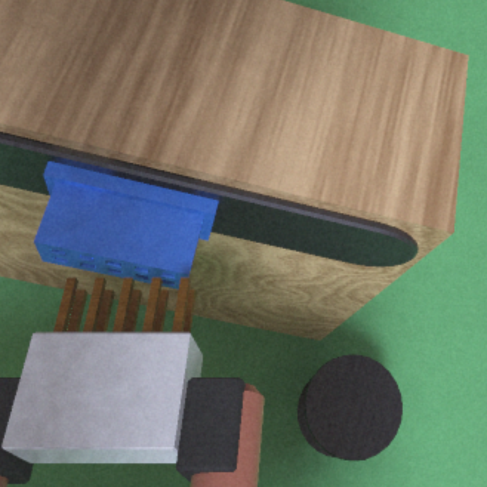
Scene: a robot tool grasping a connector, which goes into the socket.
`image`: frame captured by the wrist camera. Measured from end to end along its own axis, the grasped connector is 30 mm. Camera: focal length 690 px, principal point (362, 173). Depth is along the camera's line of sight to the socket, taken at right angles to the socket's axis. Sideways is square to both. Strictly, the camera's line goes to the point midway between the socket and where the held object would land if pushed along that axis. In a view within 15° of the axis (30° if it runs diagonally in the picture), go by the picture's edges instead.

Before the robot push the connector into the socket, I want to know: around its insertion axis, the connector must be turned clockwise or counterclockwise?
Clockwise

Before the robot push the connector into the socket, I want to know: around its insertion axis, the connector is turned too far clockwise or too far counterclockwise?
Too far counterclockwise

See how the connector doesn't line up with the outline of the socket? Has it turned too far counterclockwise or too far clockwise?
counterclockwise

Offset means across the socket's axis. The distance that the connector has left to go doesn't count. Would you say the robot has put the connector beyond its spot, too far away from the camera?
No

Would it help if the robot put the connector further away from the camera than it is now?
Yes

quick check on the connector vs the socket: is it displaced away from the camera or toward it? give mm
toward the camera, 4.9 mm

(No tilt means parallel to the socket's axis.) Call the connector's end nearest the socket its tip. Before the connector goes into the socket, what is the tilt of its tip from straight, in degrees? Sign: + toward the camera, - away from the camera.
-10°

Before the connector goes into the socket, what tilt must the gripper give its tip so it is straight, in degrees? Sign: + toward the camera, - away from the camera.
+10°

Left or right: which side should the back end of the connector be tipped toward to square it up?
Left

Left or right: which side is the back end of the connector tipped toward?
Right

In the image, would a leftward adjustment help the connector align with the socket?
Yes

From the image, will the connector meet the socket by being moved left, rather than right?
Yes

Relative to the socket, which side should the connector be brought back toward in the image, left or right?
Left
